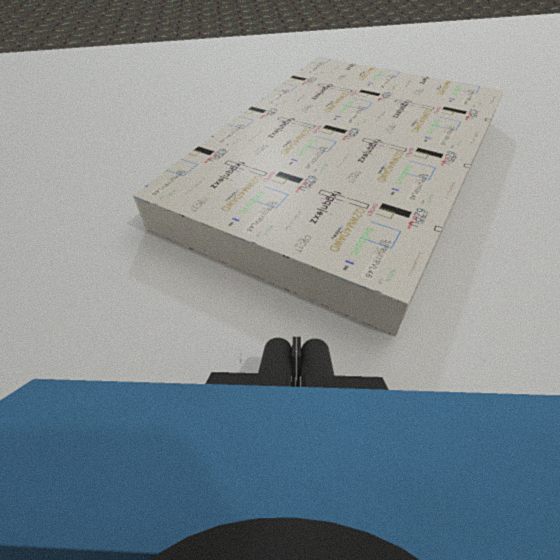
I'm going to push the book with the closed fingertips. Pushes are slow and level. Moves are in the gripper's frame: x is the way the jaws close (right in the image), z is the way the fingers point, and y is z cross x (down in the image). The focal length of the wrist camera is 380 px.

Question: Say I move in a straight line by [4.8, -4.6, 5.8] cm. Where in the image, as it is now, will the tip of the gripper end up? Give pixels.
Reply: [394, 224]

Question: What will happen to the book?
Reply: It slides, and turns counterclockwise by about 15° (seen from above).

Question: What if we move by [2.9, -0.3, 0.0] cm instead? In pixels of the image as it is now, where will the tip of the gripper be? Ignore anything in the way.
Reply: [372, 346]
